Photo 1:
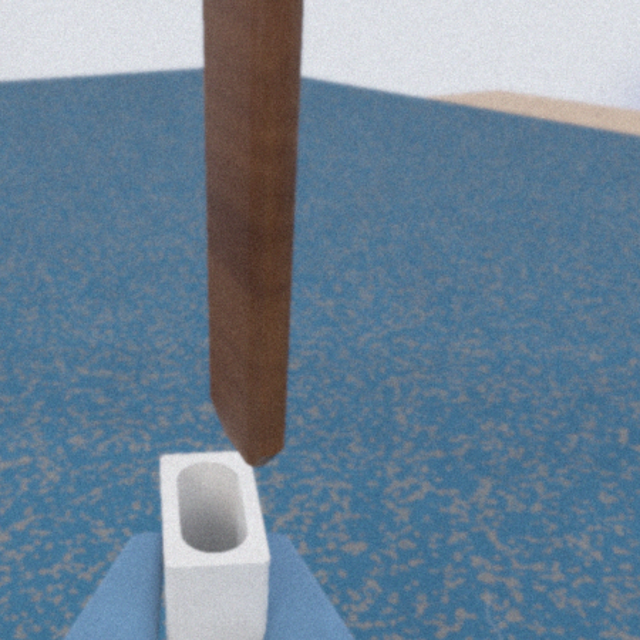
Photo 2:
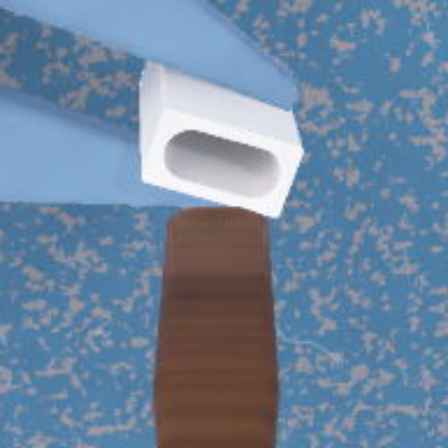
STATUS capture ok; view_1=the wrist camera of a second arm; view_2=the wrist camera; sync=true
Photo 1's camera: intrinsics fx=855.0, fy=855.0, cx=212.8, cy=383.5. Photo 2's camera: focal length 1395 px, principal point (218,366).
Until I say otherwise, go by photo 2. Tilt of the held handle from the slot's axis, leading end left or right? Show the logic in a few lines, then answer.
Leading end at (217,215)
50 mm back along its center line: (216,393)
If it were straight, that would be at (243,410)
The difference has a component of 24.8 px left
At about 8.83 px/mm, that's 24.8 / 8.83 = 2.8 mm
Its back end leans asin(2.8 / 50) = 3° that way, so its leading end points right
Answer: Right
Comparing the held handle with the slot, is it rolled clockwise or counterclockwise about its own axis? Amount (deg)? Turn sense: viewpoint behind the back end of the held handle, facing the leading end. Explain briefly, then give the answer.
Across its leading end, its midline runs from (187,215) to (247,215)
Matched to the slot, that would run from (189,206) to (246,224)
So it's rolled about 18° counterclockwise
Answer: Counterclockwise, 18 deg
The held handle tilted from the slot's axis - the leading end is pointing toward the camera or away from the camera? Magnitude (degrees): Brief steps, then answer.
If it were straight, the held handle would be seen about 26° from end-on
It's seen about 24° from end-on
Its back end leans 26 - 24 = 2° toward the camera, so its leading end points away from the camera
Answer: Away, 2 deg
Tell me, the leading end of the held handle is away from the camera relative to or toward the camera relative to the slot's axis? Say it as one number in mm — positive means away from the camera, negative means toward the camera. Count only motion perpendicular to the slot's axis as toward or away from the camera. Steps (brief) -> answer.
Photo 2: leading end at (217,215), slot at (222,164)
Photo 1: leading end at (245,445), slot at (210,504)
Let g be the gap along the axis, d the offset away from photo 2's camera, and s the offset to the right in photo 2
s ≈ -1.7 mm
In photo 2 it looks 7.1 mm out along the axis: 0.41 g + 0.91 d + 0.01 s = 7.1
In photo 1 it looks 7.0 mm out along the axis: 0.77 g + 0.32 d + 0.55 s = 7.0
Solving: g = 8.7 mm, d = 3.9 mm
Answer: 3.9
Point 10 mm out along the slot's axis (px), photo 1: (210,438)
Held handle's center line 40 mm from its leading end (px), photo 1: (249,112)
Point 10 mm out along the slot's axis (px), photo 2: (226,193)
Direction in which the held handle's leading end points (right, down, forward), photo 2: [0.00, -0.50, 0.87]
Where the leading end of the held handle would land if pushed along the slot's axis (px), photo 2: (214,189)
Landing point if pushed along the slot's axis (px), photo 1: (244,502)
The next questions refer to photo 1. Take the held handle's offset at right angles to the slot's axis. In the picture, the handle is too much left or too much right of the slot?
Too much right
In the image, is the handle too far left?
No
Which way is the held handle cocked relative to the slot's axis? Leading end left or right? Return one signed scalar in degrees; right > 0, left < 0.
1
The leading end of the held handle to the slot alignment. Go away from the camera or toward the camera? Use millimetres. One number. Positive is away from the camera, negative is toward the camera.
-0.5
